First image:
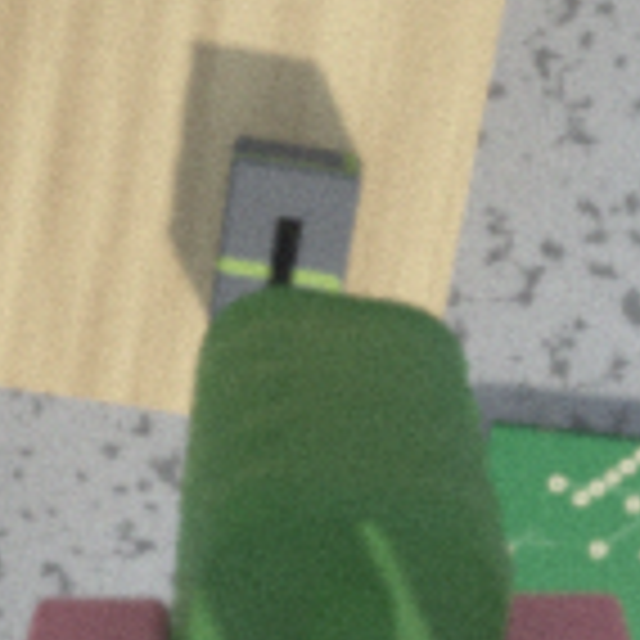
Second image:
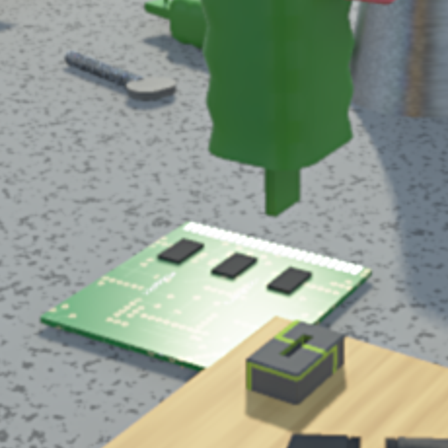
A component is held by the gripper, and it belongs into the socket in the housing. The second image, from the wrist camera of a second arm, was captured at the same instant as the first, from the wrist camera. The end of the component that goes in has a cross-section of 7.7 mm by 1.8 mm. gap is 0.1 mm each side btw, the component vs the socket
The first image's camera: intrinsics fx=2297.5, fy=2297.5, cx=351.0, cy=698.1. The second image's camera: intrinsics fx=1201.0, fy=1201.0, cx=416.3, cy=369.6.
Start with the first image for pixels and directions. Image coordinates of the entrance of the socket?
(282, 267)
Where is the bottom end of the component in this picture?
(318, 388)
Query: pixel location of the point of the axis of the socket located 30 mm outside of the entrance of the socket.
(275, 419)
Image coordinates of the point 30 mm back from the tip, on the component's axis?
(331, 583)
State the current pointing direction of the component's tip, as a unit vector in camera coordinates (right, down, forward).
[-0.04, -0.48, 0.87]
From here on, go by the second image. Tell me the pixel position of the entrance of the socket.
(296, 345)
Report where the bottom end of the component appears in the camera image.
(283, 207)
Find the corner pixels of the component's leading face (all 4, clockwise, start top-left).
(264, 215), (290, 197), (301, 200), (275, 218)
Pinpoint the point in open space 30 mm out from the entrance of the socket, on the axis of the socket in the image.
(300, 170)
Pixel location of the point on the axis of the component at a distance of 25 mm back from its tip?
(280, 44)
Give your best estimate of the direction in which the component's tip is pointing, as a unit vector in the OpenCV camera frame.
[-0.04, 0.85, 0.52]
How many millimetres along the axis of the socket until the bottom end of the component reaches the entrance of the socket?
23.3 mm
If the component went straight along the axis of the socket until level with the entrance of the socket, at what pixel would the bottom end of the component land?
(281, 340)
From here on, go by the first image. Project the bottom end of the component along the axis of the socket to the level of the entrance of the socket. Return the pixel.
(319, 273)
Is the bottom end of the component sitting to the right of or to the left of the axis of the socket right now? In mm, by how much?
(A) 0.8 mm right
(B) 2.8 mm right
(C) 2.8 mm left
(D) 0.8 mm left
B
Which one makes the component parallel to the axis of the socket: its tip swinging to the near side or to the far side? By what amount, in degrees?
Near side, 1°
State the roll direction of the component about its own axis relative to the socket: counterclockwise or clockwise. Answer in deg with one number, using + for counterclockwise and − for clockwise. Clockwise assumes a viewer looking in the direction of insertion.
+1
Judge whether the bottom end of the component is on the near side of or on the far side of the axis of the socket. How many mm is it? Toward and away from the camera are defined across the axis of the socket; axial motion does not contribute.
Far side, 0.4 mm
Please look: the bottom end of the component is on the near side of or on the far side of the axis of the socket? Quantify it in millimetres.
Far side, 0.4 mm
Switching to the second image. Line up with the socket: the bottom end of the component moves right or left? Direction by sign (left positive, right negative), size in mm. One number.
-2.4
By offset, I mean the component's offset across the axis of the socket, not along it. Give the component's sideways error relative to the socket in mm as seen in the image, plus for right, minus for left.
-2.4 mm
